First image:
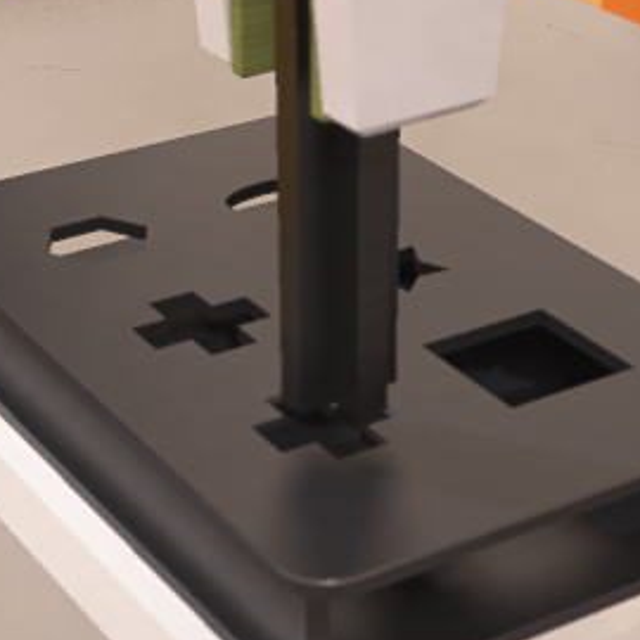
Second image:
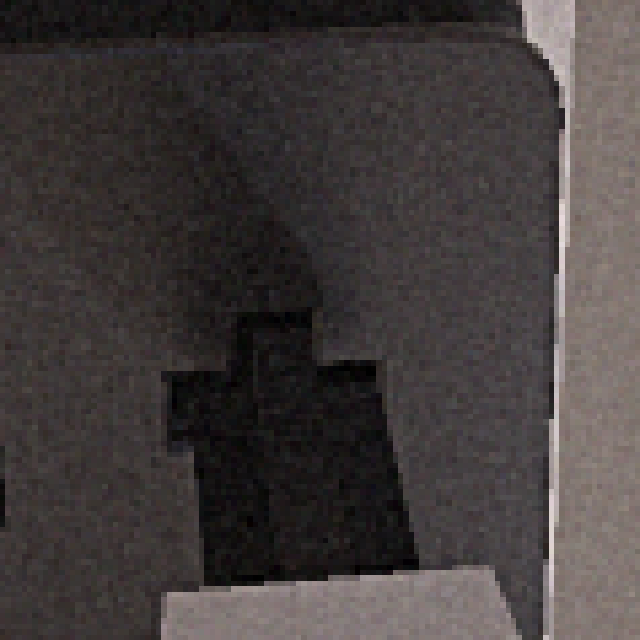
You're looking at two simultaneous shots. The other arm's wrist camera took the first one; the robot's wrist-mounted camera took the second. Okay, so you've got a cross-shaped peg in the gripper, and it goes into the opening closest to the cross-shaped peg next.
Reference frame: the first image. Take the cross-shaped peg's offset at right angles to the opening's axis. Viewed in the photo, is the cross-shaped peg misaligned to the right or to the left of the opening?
Right
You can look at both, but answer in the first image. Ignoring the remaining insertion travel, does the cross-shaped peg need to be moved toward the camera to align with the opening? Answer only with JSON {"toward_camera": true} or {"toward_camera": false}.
{"toward_camera": false}
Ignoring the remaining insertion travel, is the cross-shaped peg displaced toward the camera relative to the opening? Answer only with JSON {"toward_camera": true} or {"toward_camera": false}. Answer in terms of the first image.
{"toward_camera": true}
